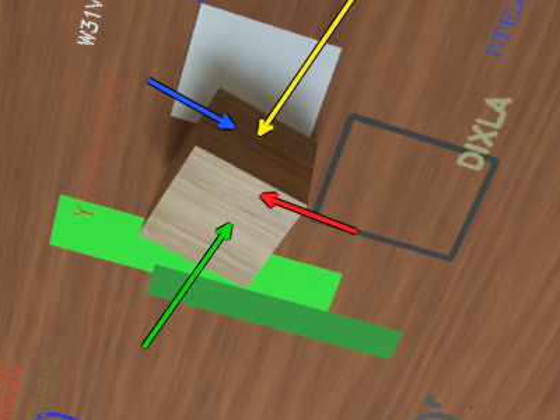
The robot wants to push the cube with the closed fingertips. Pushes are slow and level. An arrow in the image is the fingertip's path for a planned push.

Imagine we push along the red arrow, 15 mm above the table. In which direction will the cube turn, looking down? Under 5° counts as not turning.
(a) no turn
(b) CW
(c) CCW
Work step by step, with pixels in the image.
The push goes from (354, 231) to (263, 196).
In the image, it goes mostly left.
The center of mass is at (232, 186).
The push's line passes through the center of mass.
Pushing left, through the center of mass, slides it with almost no turn.
Answer: a
